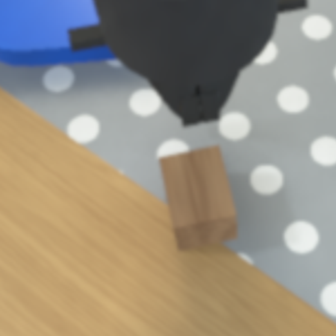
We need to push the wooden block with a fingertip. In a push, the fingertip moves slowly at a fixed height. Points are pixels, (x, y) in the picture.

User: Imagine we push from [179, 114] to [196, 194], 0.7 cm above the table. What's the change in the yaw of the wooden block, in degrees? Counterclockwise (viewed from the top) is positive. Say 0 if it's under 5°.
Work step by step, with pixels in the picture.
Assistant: In the picture, it goes mostly down.
The center of mass is at [198, 198]. Projected to the push's height, it's at [199, 205].
The push's line passes through the center of mass.
Pushing down, through the center of mass, slides it with almost no turn.
Answer: 0
